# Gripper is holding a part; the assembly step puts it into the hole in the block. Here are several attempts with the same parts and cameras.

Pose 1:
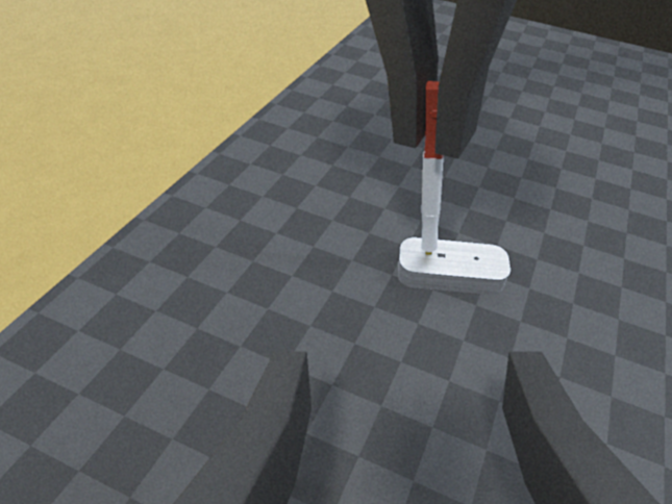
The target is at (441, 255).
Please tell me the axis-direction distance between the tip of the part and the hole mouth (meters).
0.0005

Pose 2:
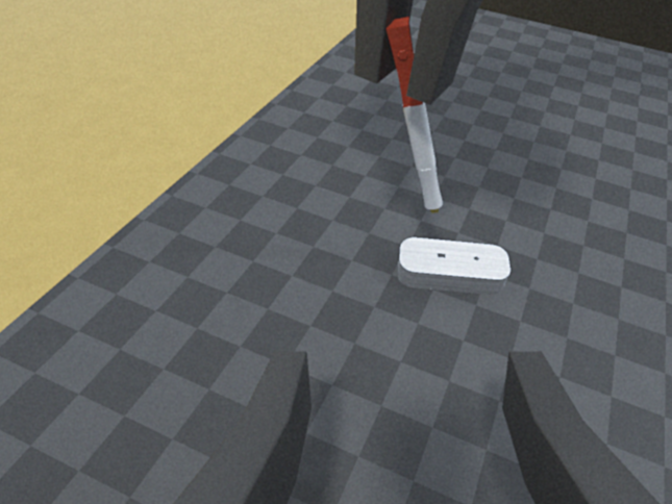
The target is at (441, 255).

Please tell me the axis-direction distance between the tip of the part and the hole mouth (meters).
0.0234

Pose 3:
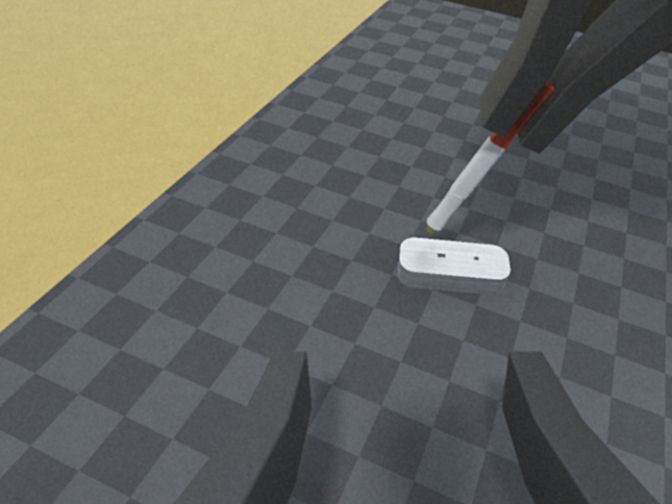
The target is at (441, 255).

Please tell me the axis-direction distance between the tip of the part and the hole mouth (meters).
0.0083

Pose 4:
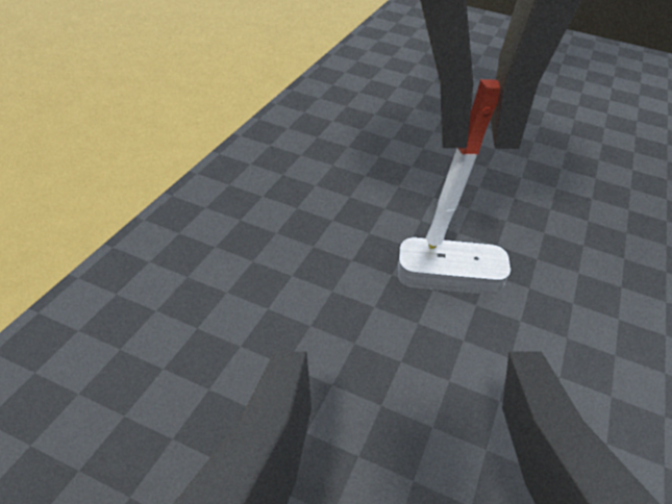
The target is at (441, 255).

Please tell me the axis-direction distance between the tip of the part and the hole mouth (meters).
0.0003

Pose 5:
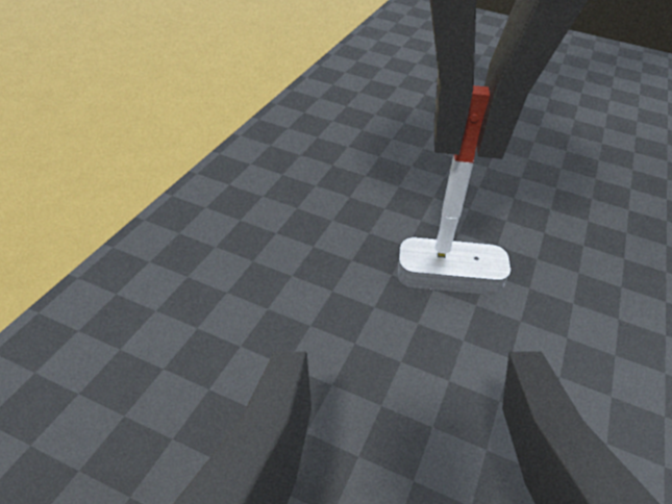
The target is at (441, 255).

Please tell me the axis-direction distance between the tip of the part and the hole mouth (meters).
0.0002

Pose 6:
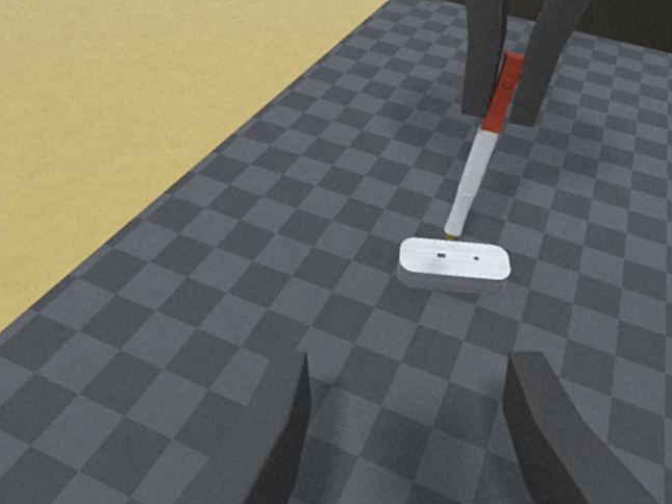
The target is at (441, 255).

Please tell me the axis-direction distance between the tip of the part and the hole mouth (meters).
0.0089
